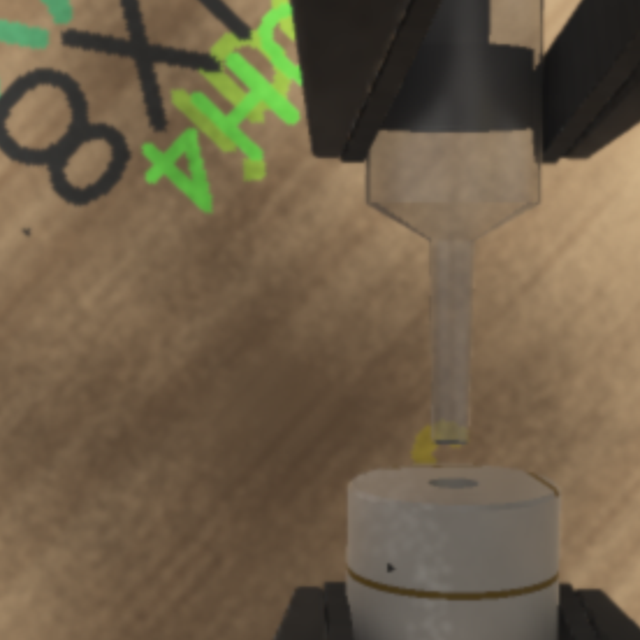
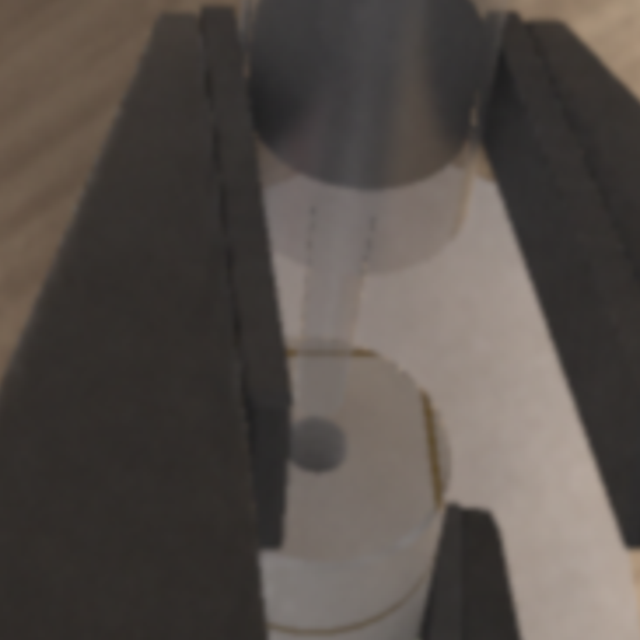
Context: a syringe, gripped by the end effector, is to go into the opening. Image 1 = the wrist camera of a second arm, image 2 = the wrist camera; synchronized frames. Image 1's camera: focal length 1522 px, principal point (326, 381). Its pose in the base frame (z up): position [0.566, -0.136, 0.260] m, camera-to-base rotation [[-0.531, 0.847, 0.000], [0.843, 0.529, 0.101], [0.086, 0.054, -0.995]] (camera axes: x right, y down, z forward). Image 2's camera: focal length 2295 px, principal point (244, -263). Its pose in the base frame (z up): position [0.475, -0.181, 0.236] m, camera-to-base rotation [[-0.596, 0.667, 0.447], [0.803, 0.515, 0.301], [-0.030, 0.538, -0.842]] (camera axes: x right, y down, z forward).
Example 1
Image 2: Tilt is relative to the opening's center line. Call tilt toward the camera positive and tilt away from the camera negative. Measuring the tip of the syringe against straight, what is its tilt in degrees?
+2°
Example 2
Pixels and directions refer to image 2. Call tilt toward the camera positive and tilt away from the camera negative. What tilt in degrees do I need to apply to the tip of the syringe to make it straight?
-2°
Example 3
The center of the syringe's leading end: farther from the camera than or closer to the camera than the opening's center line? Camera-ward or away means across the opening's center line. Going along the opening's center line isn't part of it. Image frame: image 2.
farther
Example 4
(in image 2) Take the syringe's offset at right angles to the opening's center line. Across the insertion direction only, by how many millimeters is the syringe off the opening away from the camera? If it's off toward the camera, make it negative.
+1.2 mm
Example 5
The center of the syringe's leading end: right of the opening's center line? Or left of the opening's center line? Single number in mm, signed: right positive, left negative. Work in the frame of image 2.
-0.3
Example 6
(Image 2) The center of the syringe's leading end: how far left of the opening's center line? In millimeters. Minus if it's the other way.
0.3
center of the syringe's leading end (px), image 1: (450, 442)
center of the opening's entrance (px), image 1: (453, 483)
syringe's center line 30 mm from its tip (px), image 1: (453, 70)
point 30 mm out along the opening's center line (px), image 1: (459, 109)
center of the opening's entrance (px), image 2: (315, 444)
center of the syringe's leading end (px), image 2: (318, 397)
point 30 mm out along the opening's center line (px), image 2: (363, 115)
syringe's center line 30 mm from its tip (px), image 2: (367, 46)
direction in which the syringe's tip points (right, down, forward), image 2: [-0.07, 0.81, 0.58]
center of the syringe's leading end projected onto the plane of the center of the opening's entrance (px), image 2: (313, 427)
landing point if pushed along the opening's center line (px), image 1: (449, 480)
